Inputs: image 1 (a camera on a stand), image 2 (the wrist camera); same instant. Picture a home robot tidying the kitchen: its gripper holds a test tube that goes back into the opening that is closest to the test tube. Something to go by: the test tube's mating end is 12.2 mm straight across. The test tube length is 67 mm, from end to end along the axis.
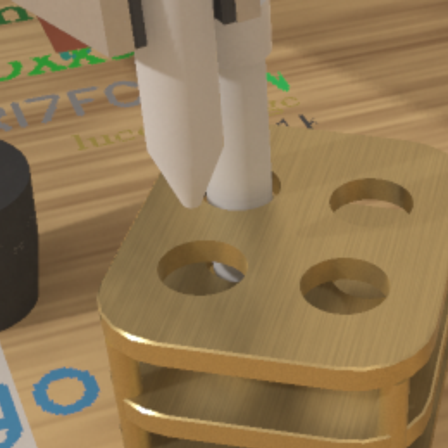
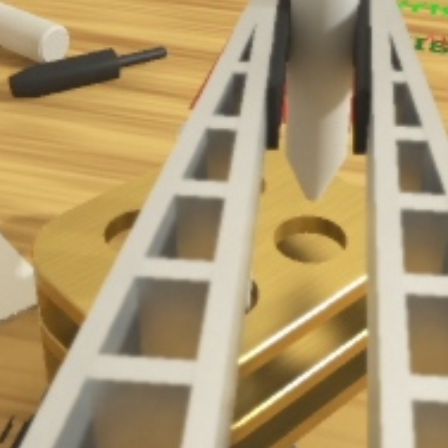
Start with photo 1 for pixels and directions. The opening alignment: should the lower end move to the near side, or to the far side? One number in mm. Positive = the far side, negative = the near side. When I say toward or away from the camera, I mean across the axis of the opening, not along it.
-1.4
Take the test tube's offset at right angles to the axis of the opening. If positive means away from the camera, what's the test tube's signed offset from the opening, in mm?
+1.4 mm
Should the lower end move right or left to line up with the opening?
right
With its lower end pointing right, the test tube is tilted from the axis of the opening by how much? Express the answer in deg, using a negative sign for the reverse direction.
0
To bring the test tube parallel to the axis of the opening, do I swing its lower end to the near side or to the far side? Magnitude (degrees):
0°
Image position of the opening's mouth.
x=202, y=267
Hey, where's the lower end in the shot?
x=191, y=202
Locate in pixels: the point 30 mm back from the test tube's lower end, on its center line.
x=173, y=32
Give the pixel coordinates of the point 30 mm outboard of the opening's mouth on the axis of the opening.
x=186, y=110
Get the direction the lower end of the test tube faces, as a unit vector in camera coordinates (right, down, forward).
[-0.03, 0.69, 0.72]
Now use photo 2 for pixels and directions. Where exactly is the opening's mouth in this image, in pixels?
x=310, y=238
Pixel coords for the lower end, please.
x=312, y=196
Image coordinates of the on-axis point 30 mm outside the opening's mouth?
x=317, y=118
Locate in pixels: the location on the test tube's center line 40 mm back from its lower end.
x=323, y=20
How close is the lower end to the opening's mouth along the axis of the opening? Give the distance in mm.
12.2 mm
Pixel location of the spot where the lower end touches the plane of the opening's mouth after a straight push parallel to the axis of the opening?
x=310, y=243
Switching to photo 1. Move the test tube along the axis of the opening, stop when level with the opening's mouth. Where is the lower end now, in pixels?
x=198, y=262
